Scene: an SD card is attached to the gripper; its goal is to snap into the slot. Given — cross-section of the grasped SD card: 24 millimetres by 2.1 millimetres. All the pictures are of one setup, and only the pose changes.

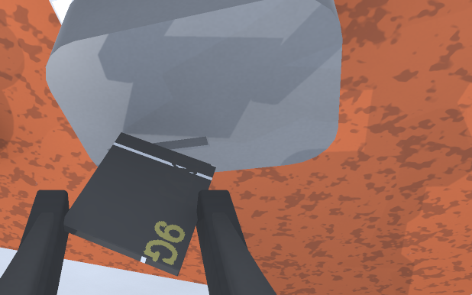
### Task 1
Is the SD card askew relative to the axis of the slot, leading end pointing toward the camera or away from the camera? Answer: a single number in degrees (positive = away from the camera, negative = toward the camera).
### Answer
11
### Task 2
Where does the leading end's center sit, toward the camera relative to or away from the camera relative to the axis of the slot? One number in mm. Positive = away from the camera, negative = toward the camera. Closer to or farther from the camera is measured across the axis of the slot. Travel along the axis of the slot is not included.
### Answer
-3.4
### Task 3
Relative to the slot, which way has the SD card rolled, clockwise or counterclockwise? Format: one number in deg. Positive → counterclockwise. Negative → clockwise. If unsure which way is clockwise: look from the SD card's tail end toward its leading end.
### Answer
-25
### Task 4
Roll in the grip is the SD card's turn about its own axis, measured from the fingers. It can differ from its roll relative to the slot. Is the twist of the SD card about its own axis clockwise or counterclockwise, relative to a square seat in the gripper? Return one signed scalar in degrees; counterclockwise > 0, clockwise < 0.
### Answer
-10
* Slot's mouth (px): [157, 148]

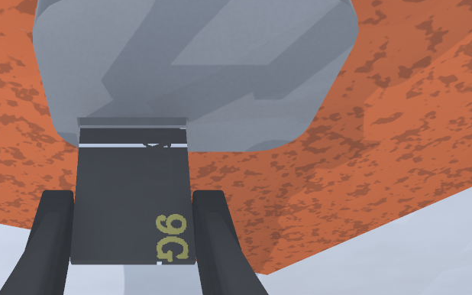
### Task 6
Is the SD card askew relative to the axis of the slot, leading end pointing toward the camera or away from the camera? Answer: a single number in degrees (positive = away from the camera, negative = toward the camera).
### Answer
0
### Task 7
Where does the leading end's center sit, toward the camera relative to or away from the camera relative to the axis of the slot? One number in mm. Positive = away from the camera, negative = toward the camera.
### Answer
0.0
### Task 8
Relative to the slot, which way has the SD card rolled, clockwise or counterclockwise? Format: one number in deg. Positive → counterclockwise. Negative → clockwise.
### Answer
0
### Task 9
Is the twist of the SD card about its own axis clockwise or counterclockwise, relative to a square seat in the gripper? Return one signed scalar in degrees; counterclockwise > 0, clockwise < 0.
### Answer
0
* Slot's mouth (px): [133, 122]

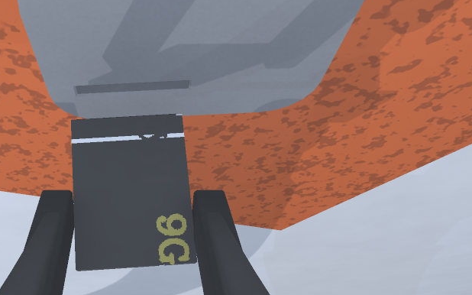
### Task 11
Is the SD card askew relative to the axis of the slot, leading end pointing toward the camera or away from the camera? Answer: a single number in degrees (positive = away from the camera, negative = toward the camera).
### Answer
-10
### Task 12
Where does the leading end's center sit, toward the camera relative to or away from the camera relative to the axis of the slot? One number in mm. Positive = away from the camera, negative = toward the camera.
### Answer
1.8
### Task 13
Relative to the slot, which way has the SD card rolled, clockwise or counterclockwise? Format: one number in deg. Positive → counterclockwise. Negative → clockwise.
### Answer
-3
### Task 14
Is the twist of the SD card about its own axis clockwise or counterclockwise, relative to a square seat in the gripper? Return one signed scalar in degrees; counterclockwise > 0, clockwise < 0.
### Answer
-1
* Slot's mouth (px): [132, 88]

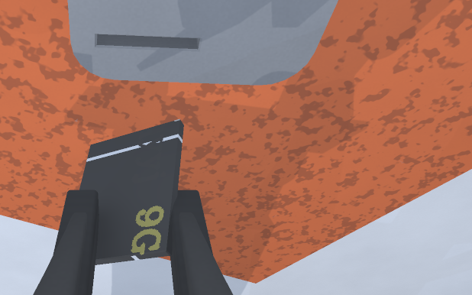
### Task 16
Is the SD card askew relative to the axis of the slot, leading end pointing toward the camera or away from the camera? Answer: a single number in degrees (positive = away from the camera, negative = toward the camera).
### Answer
-2
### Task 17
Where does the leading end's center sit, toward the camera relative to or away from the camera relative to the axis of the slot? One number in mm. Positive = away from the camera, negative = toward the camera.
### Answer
10.2
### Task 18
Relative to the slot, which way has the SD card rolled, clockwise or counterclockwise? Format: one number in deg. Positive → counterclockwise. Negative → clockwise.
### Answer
33
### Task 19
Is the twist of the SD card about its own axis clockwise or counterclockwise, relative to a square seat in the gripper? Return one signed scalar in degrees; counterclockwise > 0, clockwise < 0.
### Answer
30
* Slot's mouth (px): [148, 42]

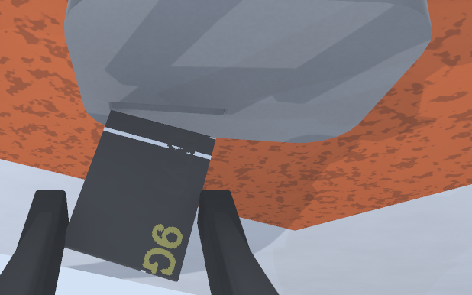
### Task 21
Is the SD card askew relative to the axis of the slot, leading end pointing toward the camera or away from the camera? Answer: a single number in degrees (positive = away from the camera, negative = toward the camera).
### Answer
0
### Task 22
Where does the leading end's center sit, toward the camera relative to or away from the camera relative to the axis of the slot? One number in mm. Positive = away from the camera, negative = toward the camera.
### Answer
1.7
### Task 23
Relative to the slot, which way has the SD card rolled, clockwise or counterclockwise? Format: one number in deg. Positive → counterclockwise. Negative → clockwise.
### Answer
-2
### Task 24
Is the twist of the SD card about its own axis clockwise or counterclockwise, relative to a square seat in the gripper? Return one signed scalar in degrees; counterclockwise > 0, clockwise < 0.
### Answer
0
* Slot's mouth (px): [167, 109]

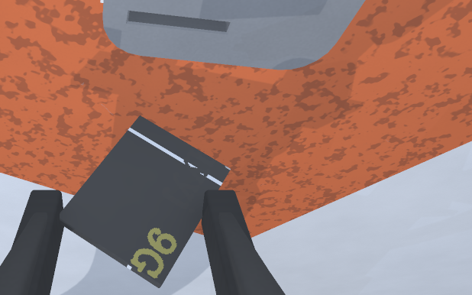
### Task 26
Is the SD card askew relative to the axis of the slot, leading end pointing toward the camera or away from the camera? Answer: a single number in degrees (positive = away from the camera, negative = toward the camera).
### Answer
9
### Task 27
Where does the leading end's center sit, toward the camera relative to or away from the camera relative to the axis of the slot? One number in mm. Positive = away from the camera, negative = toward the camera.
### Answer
9.5
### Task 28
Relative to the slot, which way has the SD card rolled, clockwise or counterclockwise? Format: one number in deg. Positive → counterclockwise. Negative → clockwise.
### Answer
-2
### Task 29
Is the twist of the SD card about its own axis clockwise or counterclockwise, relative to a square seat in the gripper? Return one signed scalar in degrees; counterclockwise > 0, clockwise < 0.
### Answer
-10
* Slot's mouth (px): [179, 22]

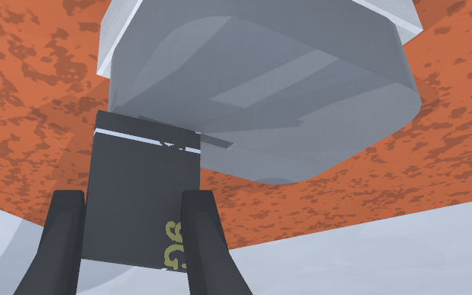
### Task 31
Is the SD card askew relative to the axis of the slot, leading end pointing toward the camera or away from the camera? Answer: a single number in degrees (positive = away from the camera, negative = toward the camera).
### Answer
-5
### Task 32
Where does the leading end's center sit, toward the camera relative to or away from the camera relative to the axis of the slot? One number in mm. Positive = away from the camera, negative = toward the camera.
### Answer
-5.4
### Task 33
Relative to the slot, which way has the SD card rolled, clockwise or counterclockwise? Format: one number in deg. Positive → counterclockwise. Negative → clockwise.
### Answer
7
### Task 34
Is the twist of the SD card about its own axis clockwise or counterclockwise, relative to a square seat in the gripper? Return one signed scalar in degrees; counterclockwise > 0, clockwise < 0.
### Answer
-17
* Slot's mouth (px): [186, 134]

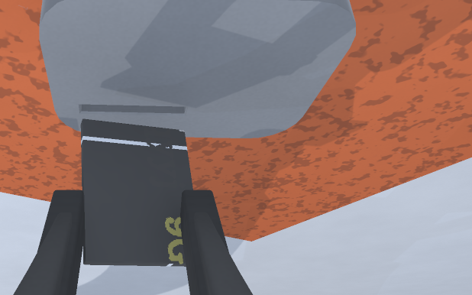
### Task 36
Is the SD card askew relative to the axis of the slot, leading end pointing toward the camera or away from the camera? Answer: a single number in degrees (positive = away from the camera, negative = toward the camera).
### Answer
1
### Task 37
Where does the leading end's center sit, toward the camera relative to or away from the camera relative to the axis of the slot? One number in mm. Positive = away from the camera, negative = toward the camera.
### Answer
-2.7
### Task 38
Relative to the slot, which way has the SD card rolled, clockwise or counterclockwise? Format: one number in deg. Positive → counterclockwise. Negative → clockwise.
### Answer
-15
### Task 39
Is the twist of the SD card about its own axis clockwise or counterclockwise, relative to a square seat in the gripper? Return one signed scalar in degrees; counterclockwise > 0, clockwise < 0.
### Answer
-17
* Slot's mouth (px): [133, 110]
